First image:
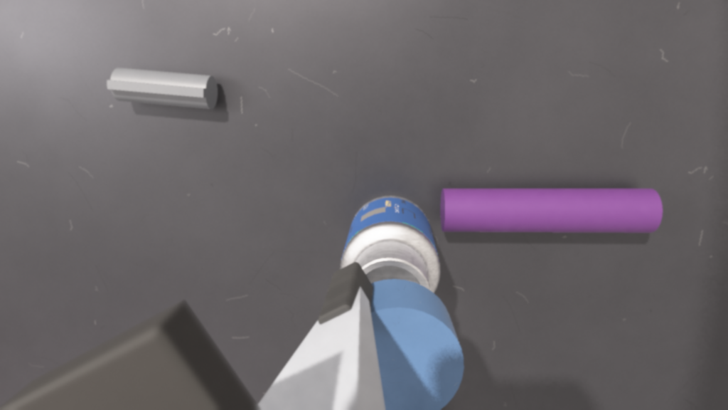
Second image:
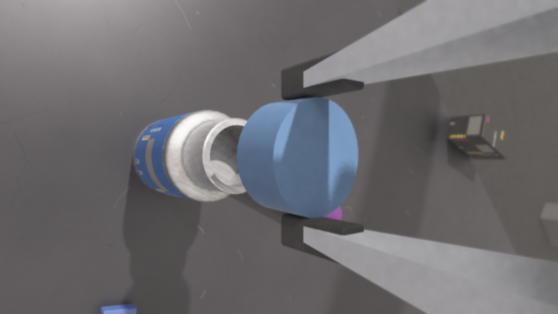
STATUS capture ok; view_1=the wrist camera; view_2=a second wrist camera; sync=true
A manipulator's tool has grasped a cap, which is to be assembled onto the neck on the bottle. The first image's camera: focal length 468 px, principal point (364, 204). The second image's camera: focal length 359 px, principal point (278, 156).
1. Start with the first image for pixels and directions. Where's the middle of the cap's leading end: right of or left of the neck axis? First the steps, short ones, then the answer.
Leading end at (393, 332), neck at (389, 297)
Gap along the axis ≈ 25.8 mm
Pushed straight on, it lands at (392, 295)
Its miss has a component of 3.4 px right
Scale that way ≈ 2.8 px/mm
Offset = 3.4 / 2.8 = 1.2 mm
So: right
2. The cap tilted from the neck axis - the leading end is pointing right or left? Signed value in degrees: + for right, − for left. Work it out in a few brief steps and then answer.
Leading end at (393, 332)
10 mm back along its center line: (395, 351)
If it were straight, that would be at (393, 350)
The difference has a component of 2.0 px right
At about 3.54 px/mm, that's 2.0 / 3.54 = 0.6 mm
Its rear end leans asin(0.6 / 10) = 3° that way, so its leading end points left
So: -3
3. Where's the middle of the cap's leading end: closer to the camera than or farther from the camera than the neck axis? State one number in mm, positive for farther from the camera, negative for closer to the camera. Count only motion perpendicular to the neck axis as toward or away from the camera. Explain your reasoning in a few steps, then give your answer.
The first image: leading end at (393, 332), neck at (389, 297)
The second image: leading end at (281, 155), neck at (238, 156)
Let g be the gap along the axis, d the offset away from the first image's camera, and s the offset to the right in the first image
s ≈ 1.2 mm
In the first image it looks 10.5 mm out along the axis: 0.43 g + 0.9 d - 0.01 s = 10.5
In the second image it looks 14.3 mm out along the axis: 0.51 g - 0.42 d + 0.75 s = 14.3
Solving: g = 25.8 mm, d = -0.6 mm
So: -0.6
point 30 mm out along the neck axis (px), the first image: (389, 342)
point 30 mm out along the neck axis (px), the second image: (285, 155)
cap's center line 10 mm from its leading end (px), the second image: (301, 156)
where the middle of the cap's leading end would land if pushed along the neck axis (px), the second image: (241, 155)
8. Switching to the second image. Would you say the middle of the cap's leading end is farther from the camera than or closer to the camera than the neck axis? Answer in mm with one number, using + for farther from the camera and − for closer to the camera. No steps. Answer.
1.4
